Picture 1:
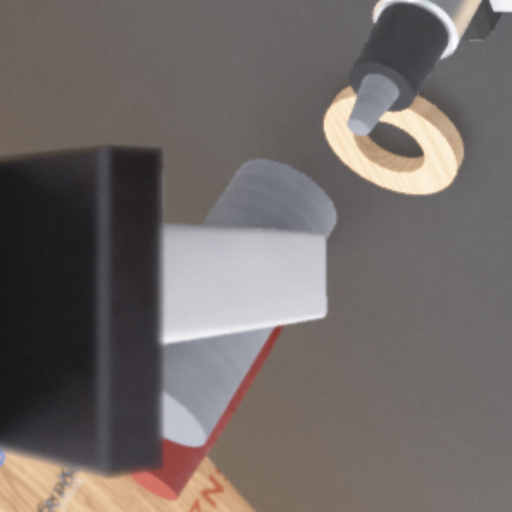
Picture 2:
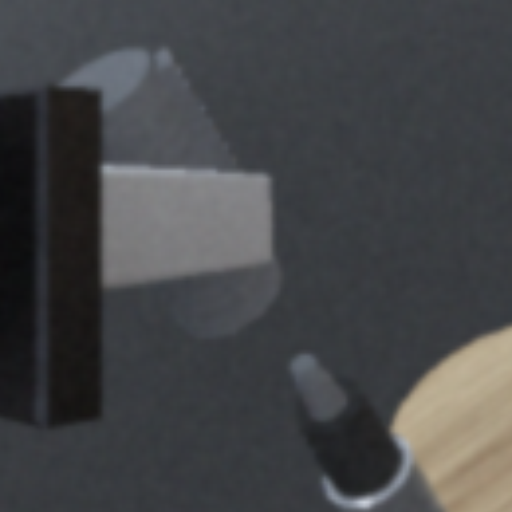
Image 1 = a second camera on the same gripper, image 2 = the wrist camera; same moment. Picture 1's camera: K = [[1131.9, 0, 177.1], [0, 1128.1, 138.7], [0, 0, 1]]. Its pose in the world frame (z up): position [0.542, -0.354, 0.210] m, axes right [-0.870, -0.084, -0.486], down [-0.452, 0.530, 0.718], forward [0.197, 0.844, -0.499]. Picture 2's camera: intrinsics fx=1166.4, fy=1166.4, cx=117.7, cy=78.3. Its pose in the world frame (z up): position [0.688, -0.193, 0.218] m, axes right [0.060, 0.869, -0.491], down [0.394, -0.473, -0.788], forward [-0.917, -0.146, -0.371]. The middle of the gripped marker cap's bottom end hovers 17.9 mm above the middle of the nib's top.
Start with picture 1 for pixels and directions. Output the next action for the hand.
Move the gripped marker cap 4 mm right and 3 mm away from the camera. Then slide it straight on.
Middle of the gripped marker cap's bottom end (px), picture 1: (287, 196)
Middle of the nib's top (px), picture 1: (357, 127)
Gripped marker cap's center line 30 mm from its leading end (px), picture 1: (178, 367)
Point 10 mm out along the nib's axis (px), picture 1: (329, 176)
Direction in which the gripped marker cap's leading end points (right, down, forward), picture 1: [0.51, -0.70, 0.50]
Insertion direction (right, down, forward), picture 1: [0.49, -0.72, 0.50]
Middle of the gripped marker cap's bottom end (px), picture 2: (230, 296)
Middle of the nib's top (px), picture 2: (301, 363)
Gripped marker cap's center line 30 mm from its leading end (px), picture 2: (120, 127)
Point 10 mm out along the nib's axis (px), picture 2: (270, 313)
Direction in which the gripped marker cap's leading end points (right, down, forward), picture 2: [0.49, 0.77, 0.40]
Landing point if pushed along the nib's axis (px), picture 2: (288, 387)
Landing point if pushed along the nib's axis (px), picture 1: (340, 106)
